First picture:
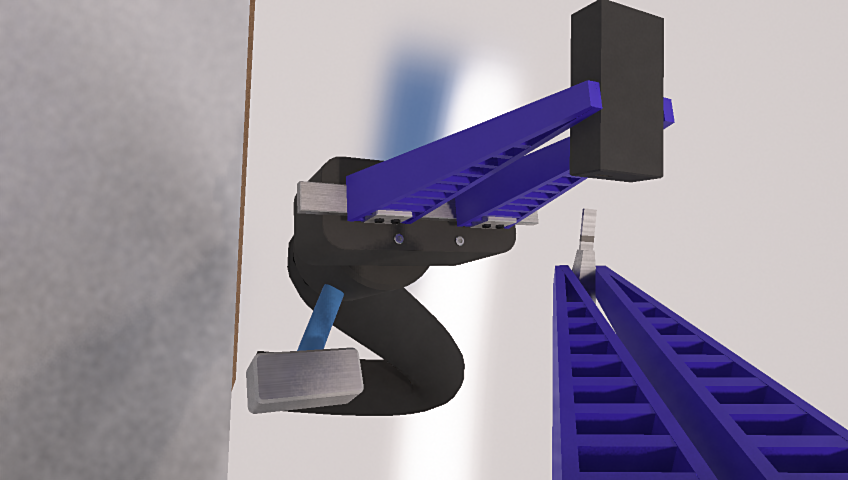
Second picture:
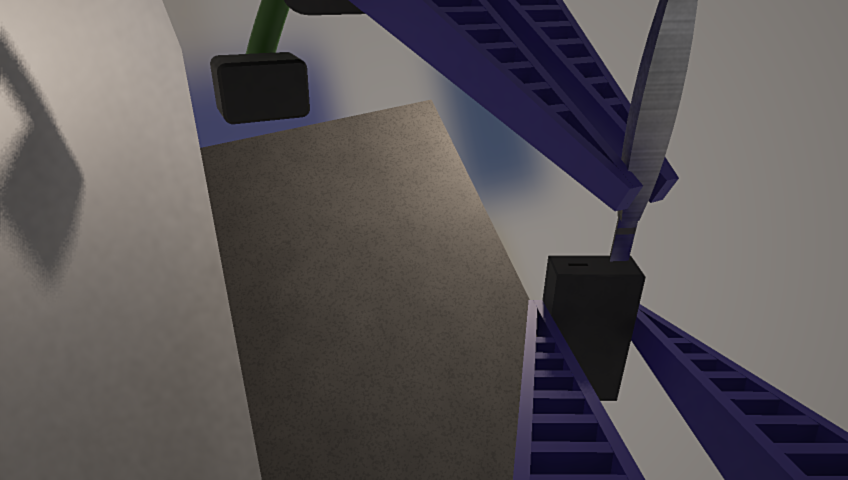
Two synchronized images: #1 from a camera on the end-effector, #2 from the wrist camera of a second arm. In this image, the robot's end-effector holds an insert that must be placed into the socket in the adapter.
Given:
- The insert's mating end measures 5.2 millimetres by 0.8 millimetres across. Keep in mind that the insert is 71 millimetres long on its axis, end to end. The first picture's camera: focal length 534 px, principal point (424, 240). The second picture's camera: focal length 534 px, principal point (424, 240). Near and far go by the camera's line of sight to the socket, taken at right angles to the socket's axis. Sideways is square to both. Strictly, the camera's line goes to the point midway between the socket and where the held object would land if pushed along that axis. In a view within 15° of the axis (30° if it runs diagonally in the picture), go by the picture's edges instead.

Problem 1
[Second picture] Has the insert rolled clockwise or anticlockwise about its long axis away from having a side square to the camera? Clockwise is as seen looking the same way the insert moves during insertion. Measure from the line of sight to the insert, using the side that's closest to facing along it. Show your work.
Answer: Across its tip, its midline runs from (609, 260) to (628, 259)
Square to the camera, that would run from (608, 258) to (628, 262)
So it's rolled about 26° anticlockwise
=> anticlockwise
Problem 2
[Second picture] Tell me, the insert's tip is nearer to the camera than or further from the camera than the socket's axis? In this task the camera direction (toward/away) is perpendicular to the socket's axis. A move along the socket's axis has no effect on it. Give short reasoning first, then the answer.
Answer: The second picture: tip at (618, 260), socket at (578, 264)
The first picture: tip at (589, 208), socket at (603, 175)
Let g be the gap along the axis, d the offset away from the second picture's camera, and s the offset to the right in the second picture
s ≈ 10.6 mm
In the second picture it looks 3.0 mm out along the axis: 0.87 g + 0.48 d - 0.02 s = 3.0
In the first picture it looks -4.1 mm across the axis (right is positive): 0.92 d + 0.39 s = -4.1
Solving: g = 8.6 mm, d = -9.0 mm
=> nearer
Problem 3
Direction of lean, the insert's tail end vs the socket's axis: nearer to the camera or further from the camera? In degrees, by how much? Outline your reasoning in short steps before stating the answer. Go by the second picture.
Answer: If it were straight, the insert would be seen about 62° from end-on
It's seen about 57° from end-on
Its tail end leans 62 - 57 = 5° nearer to the camera, so its tip points further from the camera
=> nearer, 5°
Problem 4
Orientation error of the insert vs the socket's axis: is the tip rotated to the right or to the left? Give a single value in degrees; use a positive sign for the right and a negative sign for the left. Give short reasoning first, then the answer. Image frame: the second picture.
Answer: Tip at (618, 260)
50 mm back along its center line: (661, 74)
If it were straight, that would be at (657, 69)
The difference has a component of 4.2 px to the right
At about 4.8 px/mm, that's 4.2 / 4.8 = 0.9 mm
Its tail end leans asin(0.9 / 50) = 1° that way, so its tip points to the left
=> -1
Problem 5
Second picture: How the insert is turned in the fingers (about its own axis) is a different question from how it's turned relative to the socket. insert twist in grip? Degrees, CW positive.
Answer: +25°
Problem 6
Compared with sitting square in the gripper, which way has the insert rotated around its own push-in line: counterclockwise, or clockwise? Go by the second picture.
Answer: It has rotated clockwise, by 25 degrees.
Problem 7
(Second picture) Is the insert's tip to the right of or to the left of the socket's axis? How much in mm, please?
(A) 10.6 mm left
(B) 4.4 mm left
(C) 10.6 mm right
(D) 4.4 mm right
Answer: C
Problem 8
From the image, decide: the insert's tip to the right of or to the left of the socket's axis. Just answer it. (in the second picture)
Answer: right
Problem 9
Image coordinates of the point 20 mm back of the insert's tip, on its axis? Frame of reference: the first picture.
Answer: (583, 270)
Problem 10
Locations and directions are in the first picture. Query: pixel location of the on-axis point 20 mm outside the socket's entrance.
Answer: (602, 243)
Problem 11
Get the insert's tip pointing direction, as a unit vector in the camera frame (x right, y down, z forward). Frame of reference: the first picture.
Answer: [0.08, -1.00, -0.05]
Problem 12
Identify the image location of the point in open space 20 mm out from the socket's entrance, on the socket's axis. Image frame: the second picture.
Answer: (588, 203)
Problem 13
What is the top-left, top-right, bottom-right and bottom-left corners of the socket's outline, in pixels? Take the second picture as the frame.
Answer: (567, 263), (587, 263), (588, 266), (568, 266)
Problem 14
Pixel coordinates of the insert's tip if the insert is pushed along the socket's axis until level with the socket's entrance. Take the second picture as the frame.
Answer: (613, 286)
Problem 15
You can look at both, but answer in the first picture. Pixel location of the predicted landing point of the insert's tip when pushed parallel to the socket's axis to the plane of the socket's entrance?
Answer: (590, 182)
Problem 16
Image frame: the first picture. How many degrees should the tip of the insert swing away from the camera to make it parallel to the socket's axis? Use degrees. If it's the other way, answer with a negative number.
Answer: 3
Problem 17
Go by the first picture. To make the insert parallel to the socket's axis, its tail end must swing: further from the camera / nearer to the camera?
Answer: nearer
